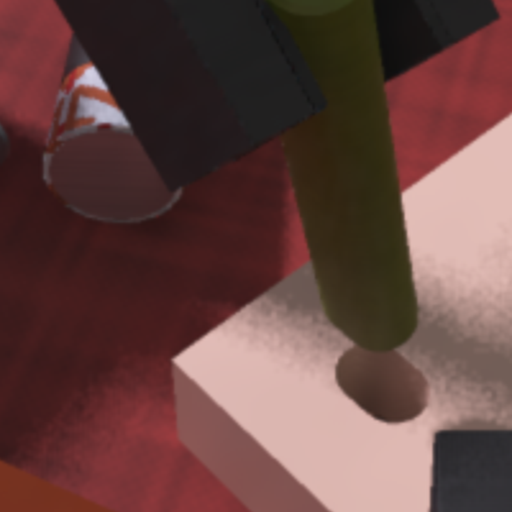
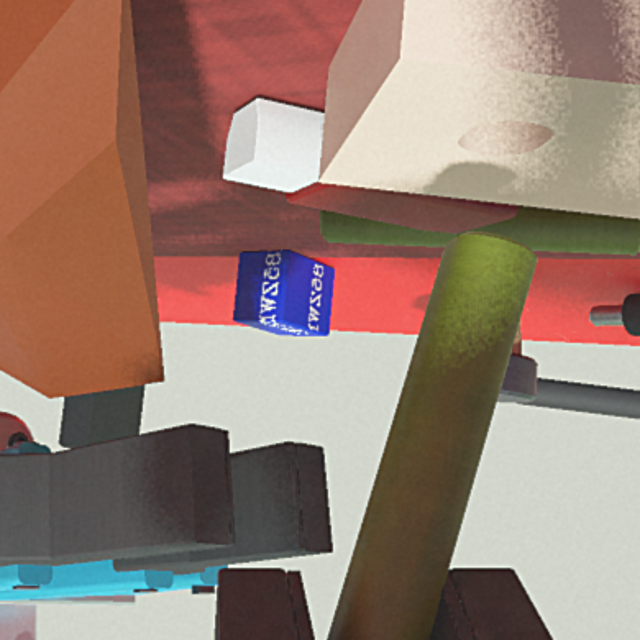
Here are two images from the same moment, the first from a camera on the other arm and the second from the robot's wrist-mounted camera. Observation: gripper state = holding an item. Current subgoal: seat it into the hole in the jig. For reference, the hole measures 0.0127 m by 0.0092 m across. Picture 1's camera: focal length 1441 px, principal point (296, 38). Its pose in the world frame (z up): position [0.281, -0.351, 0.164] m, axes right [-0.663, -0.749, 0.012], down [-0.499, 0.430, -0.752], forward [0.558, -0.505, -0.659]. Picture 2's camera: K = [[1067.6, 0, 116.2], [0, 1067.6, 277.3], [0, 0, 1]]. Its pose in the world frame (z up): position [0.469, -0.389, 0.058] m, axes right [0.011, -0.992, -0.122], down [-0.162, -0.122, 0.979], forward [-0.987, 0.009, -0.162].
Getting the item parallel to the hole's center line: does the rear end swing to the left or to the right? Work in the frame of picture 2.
Right
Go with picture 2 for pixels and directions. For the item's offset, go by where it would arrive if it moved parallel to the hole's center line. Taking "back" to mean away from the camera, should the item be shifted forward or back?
back
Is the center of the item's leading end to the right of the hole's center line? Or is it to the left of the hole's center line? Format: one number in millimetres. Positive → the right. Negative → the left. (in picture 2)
-0.6
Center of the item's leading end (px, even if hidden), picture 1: (370, 310)
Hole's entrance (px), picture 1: (382, 382)
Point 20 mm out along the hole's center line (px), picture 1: (391, 276)
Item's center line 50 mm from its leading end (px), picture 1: (315, 33)
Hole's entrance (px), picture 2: (504, 138)
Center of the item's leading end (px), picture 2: (491, 247)
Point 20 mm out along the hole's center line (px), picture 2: (493, 310)
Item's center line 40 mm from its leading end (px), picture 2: (387, 600)
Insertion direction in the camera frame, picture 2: [0.12, -0.98, 0.16]
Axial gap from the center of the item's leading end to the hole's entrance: 13.3 mm
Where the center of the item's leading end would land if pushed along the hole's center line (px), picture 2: (499, 133)
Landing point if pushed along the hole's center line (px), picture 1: (365, 378)
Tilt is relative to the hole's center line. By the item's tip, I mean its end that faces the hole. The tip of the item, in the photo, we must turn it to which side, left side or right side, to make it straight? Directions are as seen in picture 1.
left
